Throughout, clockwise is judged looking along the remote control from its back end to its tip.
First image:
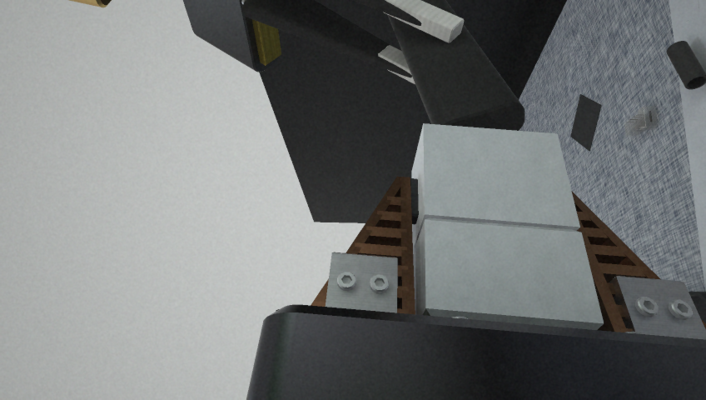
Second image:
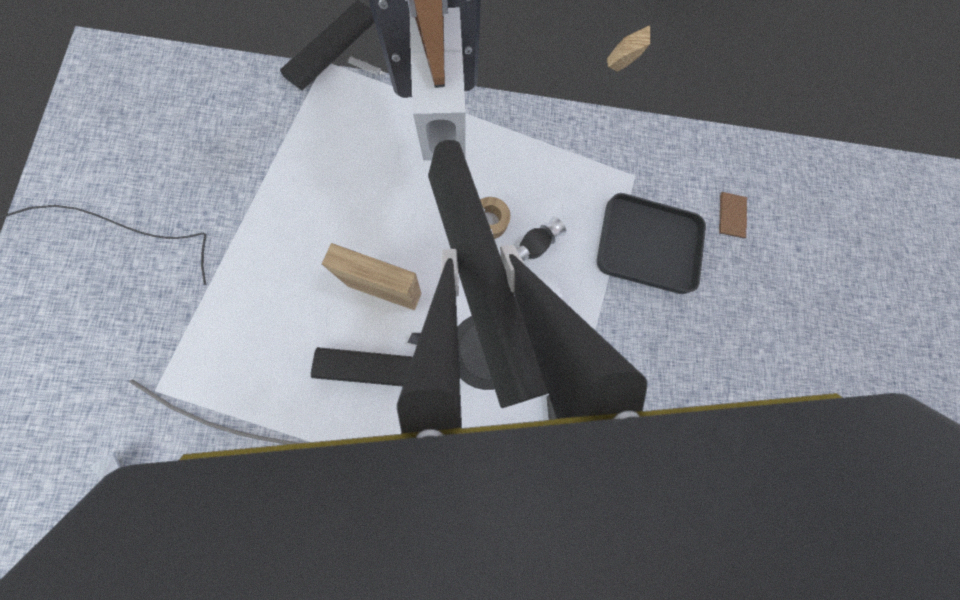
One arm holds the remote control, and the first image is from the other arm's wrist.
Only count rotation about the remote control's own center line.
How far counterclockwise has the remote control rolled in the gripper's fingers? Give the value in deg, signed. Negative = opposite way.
-17
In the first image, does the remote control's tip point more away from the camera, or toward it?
Toward
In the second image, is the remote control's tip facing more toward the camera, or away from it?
Away
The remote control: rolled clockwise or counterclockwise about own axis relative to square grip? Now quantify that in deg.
Clockwise, 17°
